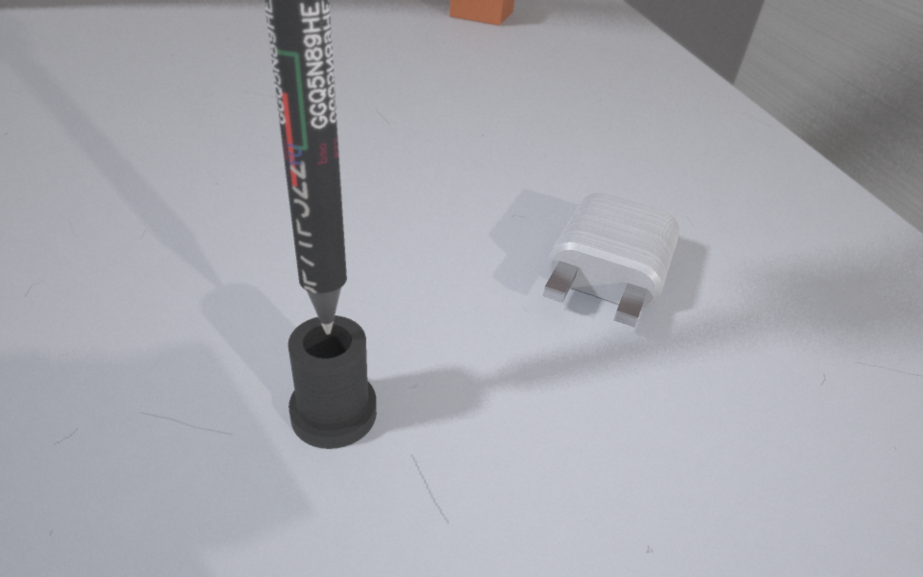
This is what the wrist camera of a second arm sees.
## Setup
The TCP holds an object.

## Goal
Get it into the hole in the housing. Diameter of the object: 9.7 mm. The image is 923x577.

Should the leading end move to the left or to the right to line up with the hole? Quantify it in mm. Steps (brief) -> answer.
Leading end at x=328, y=332, hole at x=327, y=341
Gap along the axis ≈ 2.4 mm
Pushed straight in, it lands at x=328, y=340
Its miss has a component of 1.4 px to the right
Scale that way ≈ 4.58 px/mm
Offset = 1.4 / 4.58 = 0.3 mm
So: left, 0.3 mm
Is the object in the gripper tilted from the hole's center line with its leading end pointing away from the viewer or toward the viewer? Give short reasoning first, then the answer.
If it were straight, the object would be seen about 46° from end-on
It's seen about 50° from end-on
Its tail end leans 50 - 46 = 4° away from the viewer, so its leading end points toward the viewer
So: toward
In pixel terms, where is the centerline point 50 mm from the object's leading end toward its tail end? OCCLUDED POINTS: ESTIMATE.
x=307, y=112
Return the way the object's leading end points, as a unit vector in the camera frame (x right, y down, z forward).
[-0.06, 0.81, 0.58]
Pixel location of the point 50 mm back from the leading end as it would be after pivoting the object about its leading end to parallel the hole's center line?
x=308, y=120
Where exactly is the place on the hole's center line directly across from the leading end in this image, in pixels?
x=326, y=333
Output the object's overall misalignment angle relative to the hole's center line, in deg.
4°
